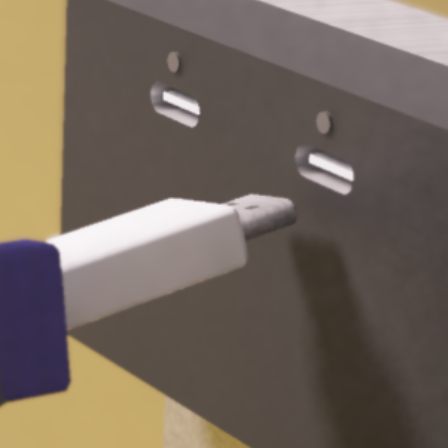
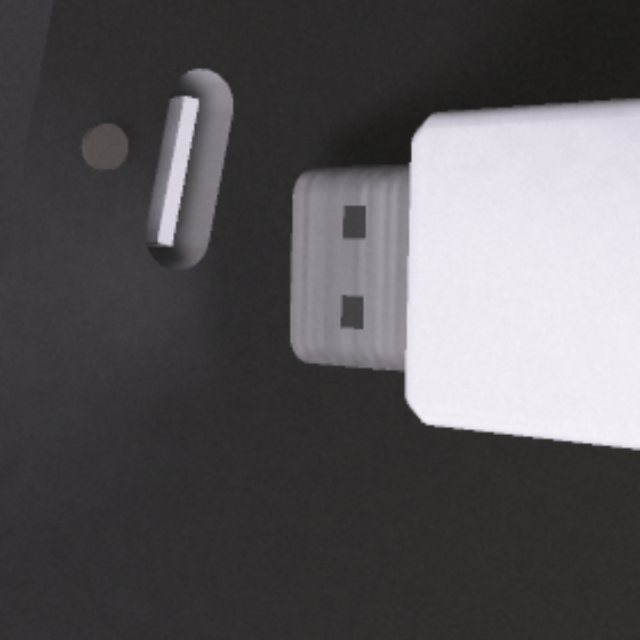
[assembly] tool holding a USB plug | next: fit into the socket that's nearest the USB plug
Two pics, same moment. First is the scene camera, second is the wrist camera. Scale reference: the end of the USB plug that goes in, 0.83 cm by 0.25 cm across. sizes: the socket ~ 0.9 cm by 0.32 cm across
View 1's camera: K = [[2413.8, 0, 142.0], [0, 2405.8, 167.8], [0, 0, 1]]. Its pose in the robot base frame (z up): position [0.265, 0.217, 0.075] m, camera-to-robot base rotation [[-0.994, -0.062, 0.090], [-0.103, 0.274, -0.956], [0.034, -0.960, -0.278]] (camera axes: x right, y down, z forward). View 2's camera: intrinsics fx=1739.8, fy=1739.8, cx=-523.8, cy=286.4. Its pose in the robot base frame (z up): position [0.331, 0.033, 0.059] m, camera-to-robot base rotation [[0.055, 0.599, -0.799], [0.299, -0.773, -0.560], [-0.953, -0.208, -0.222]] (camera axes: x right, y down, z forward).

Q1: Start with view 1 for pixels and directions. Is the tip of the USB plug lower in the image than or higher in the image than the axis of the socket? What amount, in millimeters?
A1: 3 mm lower

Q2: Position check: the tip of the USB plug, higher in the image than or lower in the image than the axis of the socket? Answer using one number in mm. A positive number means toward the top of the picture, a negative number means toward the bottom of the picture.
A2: -3

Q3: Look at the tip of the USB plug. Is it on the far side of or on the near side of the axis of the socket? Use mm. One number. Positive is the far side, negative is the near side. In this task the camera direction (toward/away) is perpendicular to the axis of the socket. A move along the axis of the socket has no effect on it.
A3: 5

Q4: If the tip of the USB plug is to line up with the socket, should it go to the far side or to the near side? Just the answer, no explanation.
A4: Near side

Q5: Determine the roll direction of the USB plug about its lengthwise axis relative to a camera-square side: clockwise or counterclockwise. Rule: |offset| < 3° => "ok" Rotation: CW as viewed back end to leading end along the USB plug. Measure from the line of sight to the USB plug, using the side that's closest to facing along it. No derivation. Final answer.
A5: Clockwise

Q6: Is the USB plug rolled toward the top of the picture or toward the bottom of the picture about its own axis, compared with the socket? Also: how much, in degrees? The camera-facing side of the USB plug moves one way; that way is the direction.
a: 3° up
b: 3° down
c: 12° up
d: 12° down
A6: c

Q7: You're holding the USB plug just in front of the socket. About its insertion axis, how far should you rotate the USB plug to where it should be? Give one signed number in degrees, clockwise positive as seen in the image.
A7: +12°

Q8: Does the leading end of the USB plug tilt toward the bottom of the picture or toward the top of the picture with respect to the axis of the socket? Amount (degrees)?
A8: 9° up

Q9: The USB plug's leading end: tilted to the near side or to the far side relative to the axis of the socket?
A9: Near side

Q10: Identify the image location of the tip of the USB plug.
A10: [273, 208]

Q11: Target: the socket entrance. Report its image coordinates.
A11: [323, 168]

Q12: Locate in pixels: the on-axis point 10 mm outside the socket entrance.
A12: [233, 181]

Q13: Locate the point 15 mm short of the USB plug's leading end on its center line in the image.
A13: [137, 256]

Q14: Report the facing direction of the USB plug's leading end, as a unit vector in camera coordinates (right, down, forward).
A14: [0.84, -0.28, 0.47]

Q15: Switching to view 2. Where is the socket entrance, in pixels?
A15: [189, 169]

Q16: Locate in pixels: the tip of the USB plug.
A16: [308, 265]

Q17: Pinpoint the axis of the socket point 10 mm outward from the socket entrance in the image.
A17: [353, 152]

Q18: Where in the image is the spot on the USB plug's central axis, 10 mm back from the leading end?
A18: [530, 270]

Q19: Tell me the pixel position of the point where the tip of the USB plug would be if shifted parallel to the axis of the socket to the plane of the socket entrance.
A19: [262, 266]

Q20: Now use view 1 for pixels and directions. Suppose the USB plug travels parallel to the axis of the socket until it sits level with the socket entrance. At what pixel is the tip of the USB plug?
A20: [299, 204]

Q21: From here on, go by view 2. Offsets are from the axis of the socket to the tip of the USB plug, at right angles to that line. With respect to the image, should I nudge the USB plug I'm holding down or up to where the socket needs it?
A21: up

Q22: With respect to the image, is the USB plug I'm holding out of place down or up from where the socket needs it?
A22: down
